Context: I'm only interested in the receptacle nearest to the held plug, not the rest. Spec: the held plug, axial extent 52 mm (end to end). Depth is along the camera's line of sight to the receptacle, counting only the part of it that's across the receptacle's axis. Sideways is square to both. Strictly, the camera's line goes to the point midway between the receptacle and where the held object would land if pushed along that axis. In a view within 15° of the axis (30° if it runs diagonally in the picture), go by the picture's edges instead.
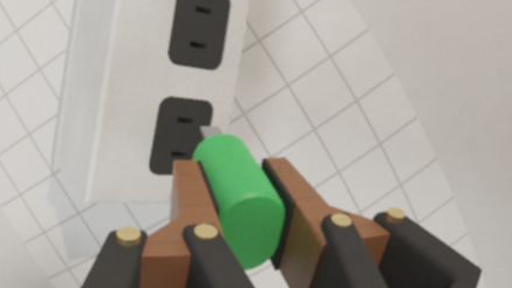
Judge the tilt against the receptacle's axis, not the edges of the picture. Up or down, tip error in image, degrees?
Up 17.4°
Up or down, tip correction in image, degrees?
Down 17.4°
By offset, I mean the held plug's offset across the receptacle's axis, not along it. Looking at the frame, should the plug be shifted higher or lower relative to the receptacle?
Lower
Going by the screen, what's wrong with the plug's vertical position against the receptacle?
It's high
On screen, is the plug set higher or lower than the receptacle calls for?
higher
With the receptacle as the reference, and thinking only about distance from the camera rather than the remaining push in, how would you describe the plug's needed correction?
Closer to the camera
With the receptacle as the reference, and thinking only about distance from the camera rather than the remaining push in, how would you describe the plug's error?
Further from the camera than the target
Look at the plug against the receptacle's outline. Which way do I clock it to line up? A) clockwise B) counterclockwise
A
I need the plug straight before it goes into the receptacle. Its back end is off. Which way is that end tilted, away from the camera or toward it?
Toward the camera.
